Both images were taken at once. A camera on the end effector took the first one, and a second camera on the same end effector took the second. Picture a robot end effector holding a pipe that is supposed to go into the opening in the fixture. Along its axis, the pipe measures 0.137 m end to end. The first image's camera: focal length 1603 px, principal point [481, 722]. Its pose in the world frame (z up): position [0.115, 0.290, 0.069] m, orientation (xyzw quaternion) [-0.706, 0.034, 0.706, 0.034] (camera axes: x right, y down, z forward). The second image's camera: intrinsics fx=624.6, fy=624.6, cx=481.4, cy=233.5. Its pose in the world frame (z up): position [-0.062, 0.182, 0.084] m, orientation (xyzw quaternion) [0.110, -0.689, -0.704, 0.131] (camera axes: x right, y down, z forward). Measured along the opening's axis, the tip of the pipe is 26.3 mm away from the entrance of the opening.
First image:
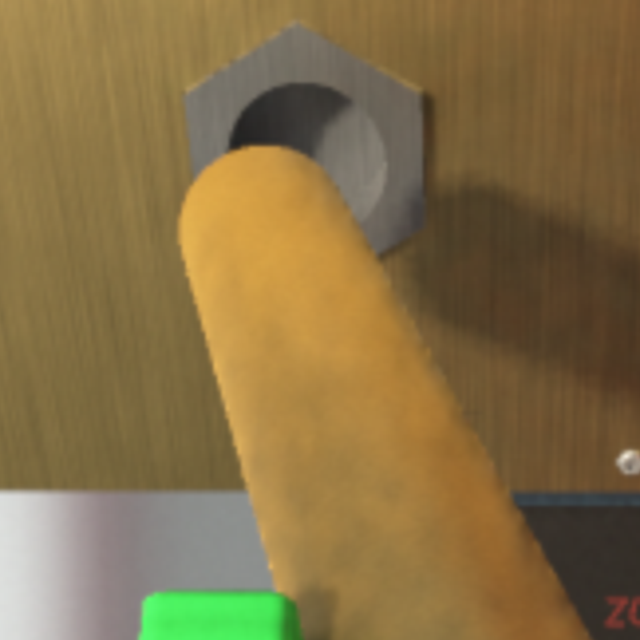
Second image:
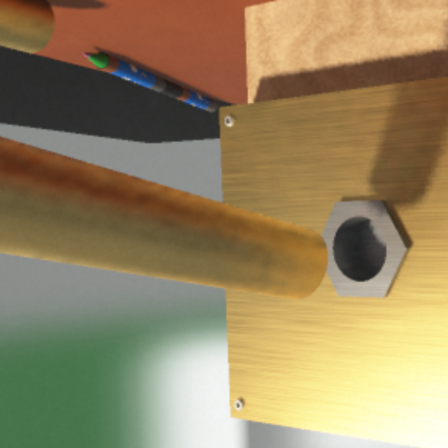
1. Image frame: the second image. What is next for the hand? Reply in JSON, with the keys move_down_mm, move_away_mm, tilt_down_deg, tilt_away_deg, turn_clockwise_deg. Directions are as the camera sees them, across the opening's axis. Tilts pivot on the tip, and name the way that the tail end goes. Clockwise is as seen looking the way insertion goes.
{"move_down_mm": -2.6, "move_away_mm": -1.5, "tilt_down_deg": 14, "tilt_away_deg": -3, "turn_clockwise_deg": 0}
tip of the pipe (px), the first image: [265, 232]
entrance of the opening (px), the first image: [307, 163]
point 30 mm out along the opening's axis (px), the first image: [286, 255]
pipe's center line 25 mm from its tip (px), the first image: [296, 306]
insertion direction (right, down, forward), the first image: [0.00, -0.64, 0.77]
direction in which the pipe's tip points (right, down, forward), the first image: [-0.24, -0.57, 0.79]
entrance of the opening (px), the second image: [359, 249]
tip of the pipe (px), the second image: [300, 263]
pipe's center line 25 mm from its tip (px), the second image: [228, 247]
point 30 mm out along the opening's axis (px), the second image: [294, 255]
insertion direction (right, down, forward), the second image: [0.43, -0.03, 0.90]
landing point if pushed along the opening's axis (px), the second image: [356, 257]
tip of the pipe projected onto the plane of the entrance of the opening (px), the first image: [286, 154]
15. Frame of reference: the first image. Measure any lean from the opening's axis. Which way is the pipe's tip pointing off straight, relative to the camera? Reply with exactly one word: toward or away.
away
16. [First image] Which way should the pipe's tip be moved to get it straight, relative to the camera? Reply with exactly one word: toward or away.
toward
